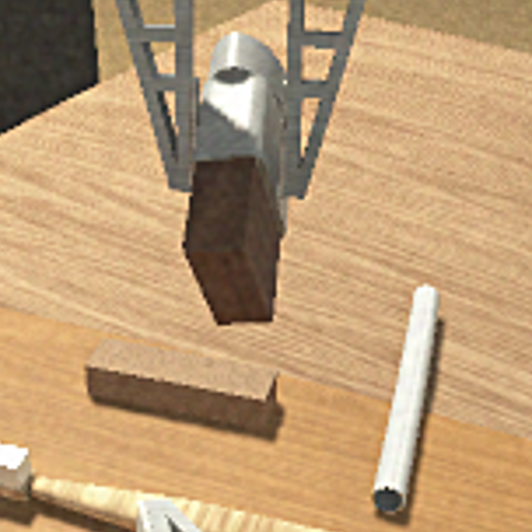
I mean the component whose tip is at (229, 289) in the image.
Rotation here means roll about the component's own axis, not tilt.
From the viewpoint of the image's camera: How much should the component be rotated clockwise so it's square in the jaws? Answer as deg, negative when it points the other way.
+11
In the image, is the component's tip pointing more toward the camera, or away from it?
Toward
